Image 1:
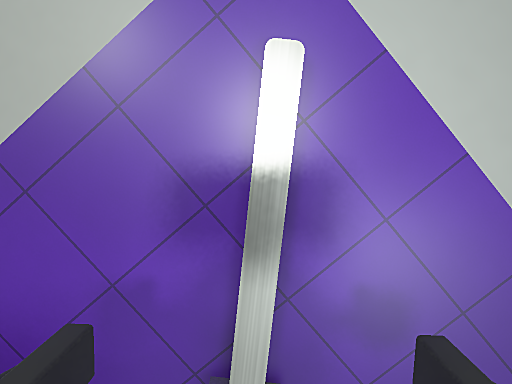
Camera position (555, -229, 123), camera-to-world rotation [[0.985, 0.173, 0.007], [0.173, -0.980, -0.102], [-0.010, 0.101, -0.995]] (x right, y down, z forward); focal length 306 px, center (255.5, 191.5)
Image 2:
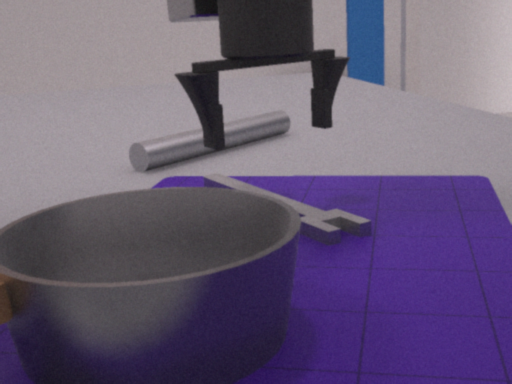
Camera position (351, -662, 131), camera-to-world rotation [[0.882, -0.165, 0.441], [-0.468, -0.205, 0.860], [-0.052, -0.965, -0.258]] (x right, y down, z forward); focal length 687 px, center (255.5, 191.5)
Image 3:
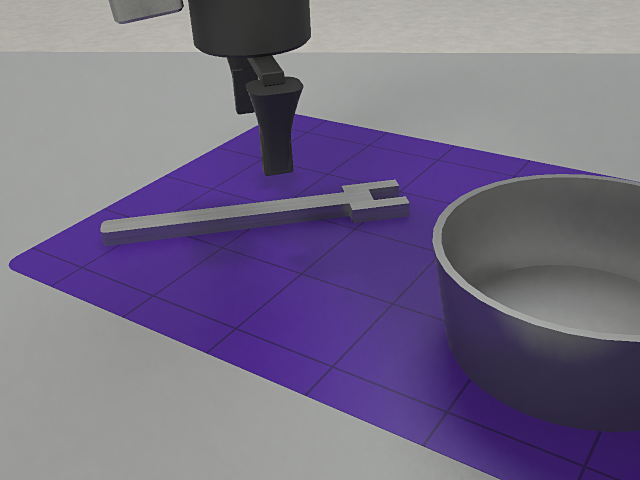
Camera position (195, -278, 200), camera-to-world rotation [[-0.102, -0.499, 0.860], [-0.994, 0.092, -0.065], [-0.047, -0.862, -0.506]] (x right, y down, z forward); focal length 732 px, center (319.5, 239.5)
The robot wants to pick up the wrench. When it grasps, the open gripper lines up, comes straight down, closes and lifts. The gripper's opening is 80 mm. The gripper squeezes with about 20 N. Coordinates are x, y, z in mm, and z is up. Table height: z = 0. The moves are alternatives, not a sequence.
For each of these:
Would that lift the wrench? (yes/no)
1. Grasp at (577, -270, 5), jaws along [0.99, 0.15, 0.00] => yes
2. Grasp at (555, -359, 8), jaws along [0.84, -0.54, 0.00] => no
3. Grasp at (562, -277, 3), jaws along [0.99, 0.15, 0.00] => yes
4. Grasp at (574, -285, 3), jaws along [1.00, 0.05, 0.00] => yes
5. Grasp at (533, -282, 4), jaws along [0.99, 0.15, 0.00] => yes
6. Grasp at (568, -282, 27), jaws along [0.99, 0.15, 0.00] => no
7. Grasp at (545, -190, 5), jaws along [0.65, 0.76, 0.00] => no
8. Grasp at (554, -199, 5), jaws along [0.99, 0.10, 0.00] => yes
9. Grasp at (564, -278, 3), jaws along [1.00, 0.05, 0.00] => yes
